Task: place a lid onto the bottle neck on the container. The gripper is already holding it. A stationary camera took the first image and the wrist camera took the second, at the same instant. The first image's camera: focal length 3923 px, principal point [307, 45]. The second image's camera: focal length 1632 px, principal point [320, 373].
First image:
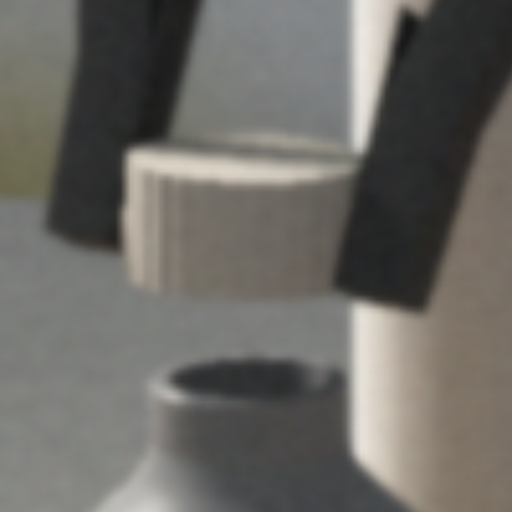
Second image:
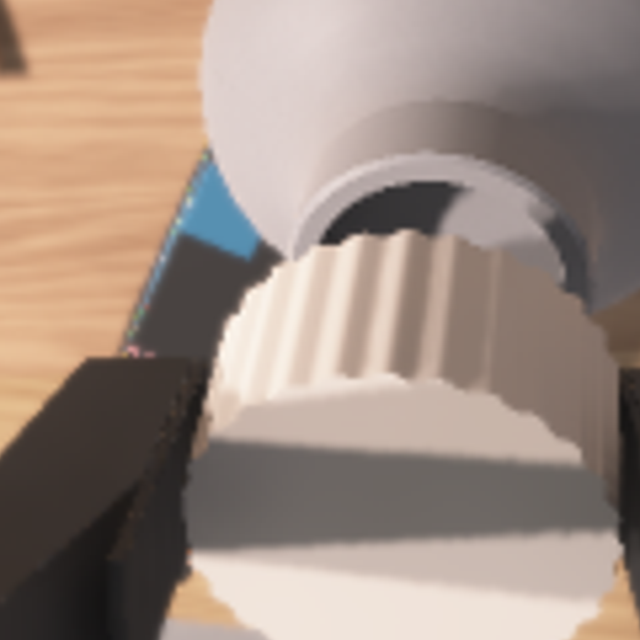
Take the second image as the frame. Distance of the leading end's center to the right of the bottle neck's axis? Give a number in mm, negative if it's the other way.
-0.2
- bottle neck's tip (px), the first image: [248, 377]
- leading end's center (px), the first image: [246, 275]
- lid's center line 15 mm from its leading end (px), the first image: [247, 174]
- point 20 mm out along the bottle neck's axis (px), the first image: [245, 244]
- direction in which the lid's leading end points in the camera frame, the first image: [-0.02, 0.99, 0.17]
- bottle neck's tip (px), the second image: [438, 285]
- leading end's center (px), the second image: [416, 394]
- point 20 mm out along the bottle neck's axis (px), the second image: [411, 433]
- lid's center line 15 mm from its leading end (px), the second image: [400, 517]
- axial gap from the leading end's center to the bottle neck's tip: 15.4 mm
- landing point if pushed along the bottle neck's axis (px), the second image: [436, 283]
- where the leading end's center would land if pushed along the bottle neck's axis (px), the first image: [248, 376]
